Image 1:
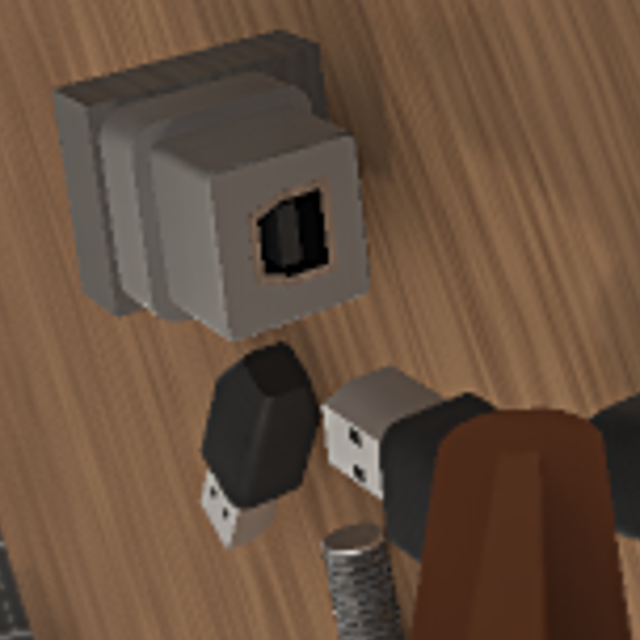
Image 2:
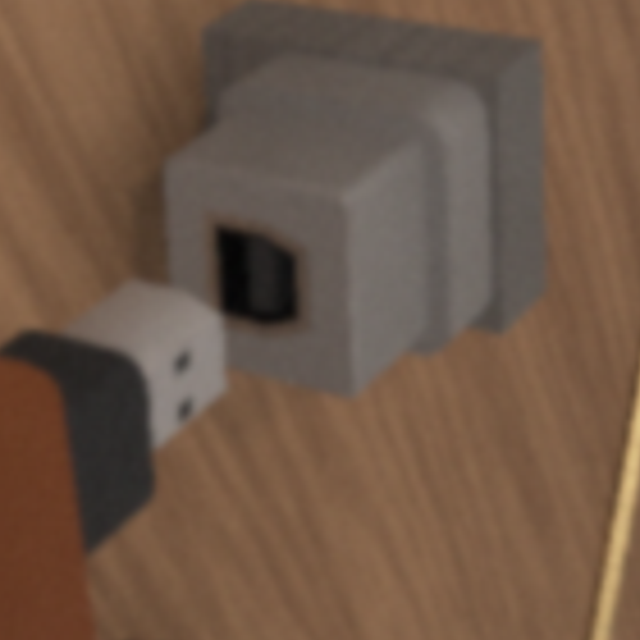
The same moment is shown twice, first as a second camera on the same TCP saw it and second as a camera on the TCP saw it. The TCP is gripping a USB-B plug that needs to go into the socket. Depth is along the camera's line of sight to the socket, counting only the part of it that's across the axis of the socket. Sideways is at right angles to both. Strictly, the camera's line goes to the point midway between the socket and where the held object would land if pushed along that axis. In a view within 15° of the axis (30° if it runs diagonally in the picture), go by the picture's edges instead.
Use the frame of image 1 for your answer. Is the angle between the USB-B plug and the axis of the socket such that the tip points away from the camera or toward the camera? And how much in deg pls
Toward, 0.2°
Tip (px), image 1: (359,417)
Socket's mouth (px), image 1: (292,236)
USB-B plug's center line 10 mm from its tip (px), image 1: (420,458)
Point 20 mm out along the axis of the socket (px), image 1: (397,294)
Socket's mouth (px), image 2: (257,278)
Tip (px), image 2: (180,340)
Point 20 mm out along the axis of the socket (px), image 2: (126,383)
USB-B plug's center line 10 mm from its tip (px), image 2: (103,401)
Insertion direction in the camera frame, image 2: [0.60, -0.26, 0.75]
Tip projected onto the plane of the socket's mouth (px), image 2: (343,209)
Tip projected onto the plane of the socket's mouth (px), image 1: (231,331)
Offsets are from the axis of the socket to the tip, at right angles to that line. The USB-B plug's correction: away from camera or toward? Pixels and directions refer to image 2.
Away from the camera.
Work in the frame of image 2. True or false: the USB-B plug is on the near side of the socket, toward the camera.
True
